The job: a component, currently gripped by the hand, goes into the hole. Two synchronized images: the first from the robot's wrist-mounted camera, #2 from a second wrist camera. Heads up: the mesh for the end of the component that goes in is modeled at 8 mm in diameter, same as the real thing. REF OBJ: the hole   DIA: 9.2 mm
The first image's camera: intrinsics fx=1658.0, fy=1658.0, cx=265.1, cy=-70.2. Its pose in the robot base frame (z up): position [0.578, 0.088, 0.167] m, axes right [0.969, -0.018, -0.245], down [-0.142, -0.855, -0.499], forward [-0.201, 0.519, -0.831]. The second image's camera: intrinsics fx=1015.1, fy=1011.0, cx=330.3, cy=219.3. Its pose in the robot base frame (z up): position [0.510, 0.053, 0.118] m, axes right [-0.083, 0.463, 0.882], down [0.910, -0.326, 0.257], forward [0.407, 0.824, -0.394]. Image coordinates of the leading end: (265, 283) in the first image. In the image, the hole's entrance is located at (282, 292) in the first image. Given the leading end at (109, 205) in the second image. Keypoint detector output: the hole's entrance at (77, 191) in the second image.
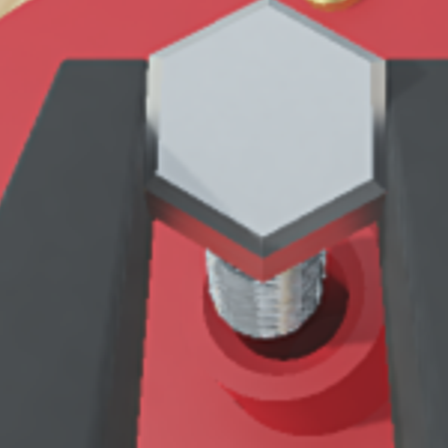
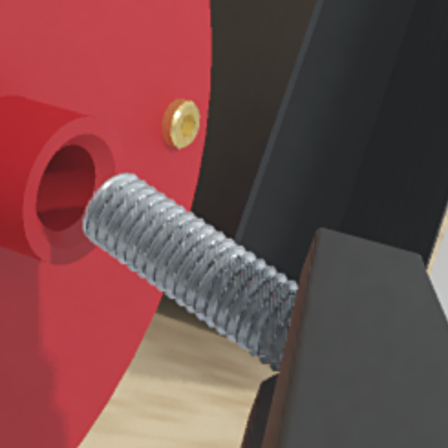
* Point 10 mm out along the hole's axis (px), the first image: (248, 245)
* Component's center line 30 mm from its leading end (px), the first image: (265, 145)
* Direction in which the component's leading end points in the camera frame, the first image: [0.00, 0.44, 0.90]
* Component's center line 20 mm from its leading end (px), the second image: (263, 311)
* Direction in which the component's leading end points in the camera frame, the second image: [-0.79, -0.50, 0.36]
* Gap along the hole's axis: 4.9 mm
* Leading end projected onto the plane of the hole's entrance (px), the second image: (71, 193)
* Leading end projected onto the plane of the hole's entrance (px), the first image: (282, 304)
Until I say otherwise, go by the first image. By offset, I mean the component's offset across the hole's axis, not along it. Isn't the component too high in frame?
No
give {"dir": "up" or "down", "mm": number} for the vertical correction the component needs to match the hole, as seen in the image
{"dir": "up", "mm": 0.9}
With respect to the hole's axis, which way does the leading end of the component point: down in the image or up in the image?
Up
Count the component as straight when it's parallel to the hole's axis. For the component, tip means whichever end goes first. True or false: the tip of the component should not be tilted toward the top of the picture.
True
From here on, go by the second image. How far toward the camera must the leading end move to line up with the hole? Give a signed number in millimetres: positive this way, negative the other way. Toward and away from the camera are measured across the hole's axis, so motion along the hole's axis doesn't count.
-0.8
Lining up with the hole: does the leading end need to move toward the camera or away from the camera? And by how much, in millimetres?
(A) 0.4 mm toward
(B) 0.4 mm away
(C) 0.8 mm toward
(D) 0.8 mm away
D
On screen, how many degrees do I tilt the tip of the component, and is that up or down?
15°, down
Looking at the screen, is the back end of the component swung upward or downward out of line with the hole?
downward
